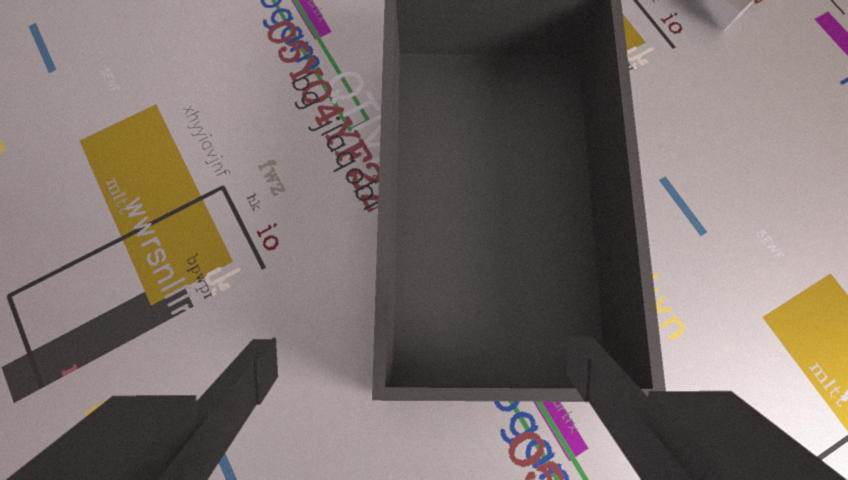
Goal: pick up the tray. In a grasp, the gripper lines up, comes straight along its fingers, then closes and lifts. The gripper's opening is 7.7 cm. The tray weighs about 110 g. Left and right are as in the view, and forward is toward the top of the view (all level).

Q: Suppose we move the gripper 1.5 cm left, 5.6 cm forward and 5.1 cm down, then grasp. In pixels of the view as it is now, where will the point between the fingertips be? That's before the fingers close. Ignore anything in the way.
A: (383, 215)

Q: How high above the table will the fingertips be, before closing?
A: 2.2 cm

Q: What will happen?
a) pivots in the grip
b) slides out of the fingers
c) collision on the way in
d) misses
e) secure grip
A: e
